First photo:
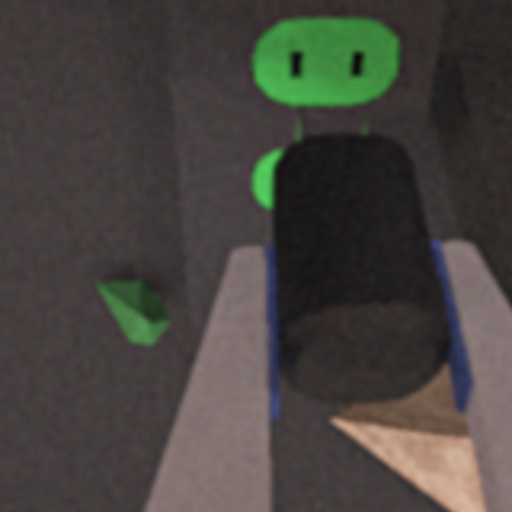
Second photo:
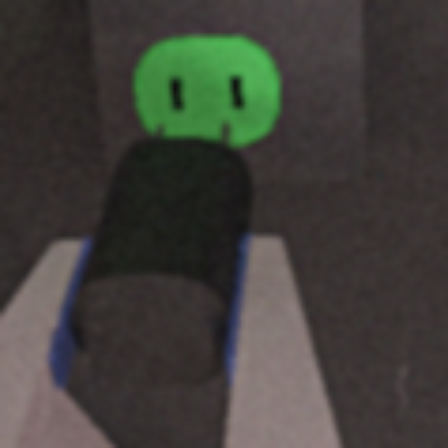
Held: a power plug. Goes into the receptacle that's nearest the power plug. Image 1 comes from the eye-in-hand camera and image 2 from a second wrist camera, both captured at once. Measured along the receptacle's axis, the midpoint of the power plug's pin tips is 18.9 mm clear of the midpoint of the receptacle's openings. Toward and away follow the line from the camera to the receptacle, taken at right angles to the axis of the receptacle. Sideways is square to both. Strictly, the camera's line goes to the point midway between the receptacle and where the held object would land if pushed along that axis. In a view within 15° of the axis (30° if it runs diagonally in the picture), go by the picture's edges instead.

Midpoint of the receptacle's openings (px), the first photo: (326, 64)
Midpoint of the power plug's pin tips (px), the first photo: (334, 120)
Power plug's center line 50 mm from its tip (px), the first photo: (359, 313)
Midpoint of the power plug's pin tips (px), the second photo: (195, 136)
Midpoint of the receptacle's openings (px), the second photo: (206, 93)
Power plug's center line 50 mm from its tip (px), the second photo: (159, 298)
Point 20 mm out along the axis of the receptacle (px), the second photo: (193, 127)
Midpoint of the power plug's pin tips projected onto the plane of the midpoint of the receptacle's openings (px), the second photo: (207, 104)
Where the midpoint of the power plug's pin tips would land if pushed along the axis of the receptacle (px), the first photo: (327, 56)
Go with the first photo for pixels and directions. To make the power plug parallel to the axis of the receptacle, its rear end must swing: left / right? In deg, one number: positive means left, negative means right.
1
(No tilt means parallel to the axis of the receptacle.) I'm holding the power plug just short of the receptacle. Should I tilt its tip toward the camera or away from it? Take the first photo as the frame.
Toward the camera.
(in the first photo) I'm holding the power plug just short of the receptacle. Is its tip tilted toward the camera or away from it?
Away from the camera.
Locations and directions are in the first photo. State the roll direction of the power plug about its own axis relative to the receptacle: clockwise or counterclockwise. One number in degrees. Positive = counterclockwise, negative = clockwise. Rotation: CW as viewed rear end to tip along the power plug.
0
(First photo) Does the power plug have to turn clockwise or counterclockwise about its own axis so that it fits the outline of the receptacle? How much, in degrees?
0°
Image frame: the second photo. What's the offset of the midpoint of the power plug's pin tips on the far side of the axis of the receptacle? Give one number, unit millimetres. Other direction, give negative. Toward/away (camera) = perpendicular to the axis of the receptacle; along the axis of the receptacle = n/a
2.1
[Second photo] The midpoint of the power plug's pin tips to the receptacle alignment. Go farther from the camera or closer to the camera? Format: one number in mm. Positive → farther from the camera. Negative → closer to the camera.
-2.1
